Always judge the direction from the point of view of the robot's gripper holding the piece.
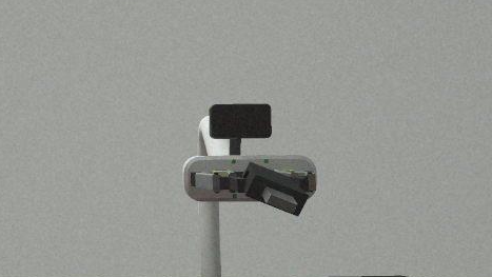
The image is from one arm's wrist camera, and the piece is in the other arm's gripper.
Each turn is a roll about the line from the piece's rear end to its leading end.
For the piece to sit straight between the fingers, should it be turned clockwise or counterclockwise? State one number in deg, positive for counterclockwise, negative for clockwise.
-23

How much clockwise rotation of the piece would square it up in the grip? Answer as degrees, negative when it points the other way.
23
